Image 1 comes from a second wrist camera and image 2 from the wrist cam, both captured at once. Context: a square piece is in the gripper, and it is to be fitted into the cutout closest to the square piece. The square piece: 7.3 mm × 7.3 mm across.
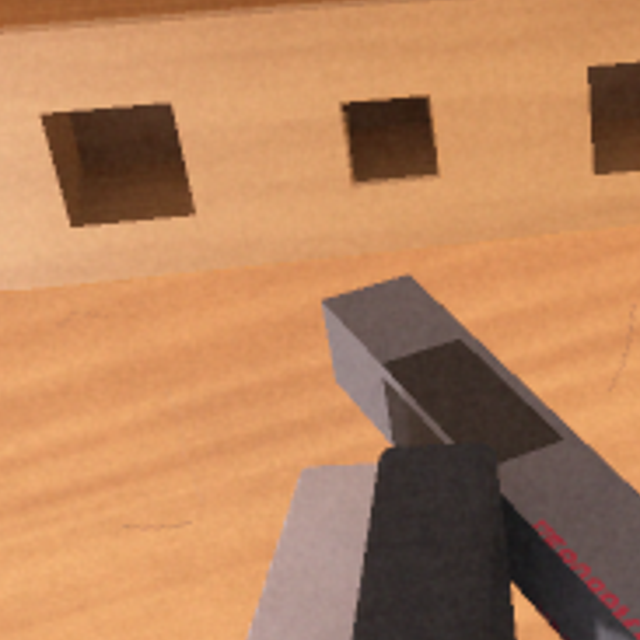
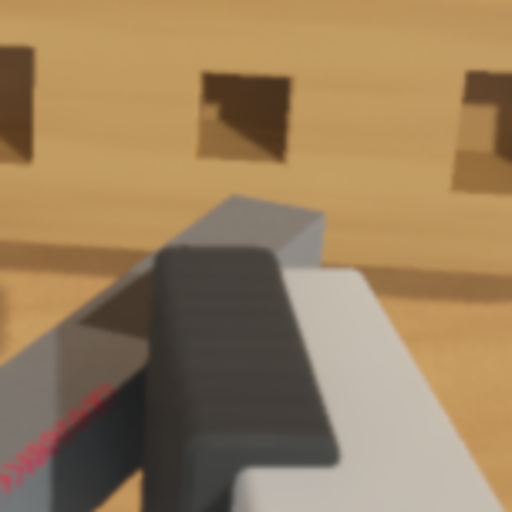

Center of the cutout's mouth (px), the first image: [392, 140]
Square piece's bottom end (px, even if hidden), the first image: [369, 325]
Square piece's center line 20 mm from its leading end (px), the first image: [484, 445]
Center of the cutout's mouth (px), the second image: [242, 119]
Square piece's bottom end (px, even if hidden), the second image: [277, 247]
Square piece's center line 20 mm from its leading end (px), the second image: [161, 343]
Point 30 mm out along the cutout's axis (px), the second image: [228, 235]
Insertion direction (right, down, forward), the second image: [0.15, -0.44, 0.88]
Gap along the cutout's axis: 33.1 mm
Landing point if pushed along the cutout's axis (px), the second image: [284, 117]
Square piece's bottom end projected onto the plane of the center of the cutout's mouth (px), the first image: [353, 148]
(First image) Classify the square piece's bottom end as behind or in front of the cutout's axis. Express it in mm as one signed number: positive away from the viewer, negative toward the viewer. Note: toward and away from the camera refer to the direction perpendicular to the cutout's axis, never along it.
0.5
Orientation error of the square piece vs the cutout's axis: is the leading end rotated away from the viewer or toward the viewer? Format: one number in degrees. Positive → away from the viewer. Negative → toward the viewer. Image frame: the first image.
1
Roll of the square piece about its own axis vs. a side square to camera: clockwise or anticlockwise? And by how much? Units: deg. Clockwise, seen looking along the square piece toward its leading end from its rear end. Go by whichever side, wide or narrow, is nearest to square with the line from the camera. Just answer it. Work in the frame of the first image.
30° clockwise
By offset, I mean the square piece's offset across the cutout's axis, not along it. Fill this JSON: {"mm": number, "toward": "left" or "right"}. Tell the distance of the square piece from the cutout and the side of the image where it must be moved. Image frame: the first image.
{"mm": 3.6, "toward": "right"}
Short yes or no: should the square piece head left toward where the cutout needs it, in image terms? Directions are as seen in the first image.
No
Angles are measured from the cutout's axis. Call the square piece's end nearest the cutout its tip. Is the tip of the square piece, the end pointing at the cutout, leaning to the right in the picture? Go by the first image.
No
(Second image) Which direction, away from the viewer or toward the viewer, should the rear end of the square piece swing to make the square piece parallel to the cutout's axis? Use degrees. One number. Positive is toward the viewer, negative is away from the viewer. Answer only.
1
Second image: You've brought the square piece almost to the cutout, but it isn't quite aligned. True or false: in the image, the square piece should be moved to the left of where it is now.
True
